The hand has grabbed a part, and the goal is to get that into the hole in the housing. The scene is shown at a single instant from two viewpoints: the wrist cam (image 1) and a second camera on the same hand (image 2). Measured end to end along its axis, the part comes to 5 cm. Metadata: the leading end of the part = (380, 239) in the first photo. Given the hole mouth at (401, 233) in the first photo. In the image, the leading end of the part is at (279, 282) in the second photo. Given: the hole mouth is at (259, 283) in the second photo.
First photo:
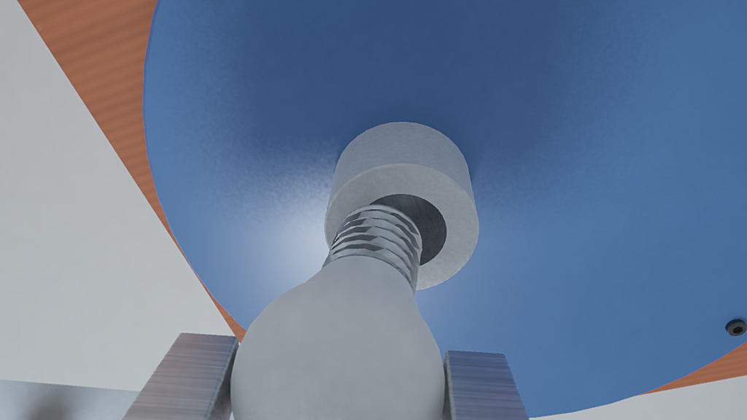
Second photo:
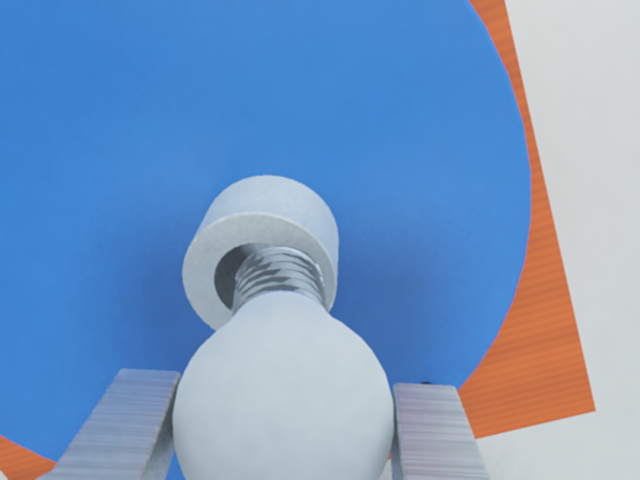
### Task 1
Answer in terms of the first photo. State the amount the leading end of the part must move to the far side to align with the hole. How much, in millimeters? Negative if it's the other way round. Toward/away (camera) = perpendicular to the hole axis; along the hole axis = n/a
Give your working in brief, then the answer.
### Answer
The first photo: leading end at (380, 239), hole at (401, 233)
The second photo: leading end at (279, 282), hole at (259, 283)
Let g be the gap along the axis, d the offset away from the first photo's camera, and s the offset to the right in the first photo
s ≈ -4.0 mm
In the first photo it looks 1.3 mm out along the axis: 0.56 g + 0.83 d + 0.03 s = 1.3
In the second photo it looks -1.0 mm out along the axis: 0.53 g - 0.82 d + 0.22 s = -1.0
Solving: g = 1.2 mm, d = 0.9 mm
Answer: -0.9
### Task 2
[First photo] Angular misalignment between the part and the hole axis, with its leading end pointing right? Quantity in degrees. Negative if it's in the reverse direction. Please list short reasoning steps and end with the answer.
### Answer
Leading end at (380, 239)
30 mm back along its center line: (347, 353)
If it were straight, that would be at (372, 355)
The difference has a component of 25.4 px left
At about 6.71 px/mm, that's 25.4 / 6.71 = 3.8 mm
Its tail end leans asin(3.8 / 30) = 7° that way, so its leading end points right
Answer: 7
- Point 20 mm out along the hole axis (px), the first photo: (400, 301)
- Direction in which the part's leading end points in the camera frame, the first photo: [0.17, -0.52, 0.84]
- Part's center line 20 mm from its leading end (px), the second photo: (281, 346)
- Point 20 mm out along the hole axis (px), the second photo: (242, 346)
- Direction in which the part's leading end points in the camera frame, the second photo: [-0.08, -0.45, 0.89]
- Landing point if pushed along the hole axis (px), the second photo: (279, 279)
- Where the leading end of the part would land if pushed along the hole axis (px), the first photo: (380, 236)
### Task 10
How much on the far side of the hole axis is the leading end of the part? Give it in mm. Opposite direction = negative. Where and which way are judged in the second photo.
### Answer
-1.8
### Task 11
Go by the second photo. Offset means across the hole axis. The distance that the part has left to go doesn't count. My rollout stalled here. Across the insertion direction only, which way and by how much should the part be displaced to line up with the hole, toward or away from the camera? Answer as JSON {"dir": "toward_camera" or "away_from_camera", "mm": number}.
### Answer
{"dir": "away_from_camera", "mm": 1.8}
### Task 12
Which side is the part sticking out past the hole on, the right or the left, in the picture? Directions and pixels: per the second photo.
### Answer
right
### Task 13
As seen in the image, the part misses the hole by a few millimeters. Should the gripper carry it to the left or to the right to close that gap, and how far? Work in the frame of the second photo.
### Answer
To the left, 3.7 mm
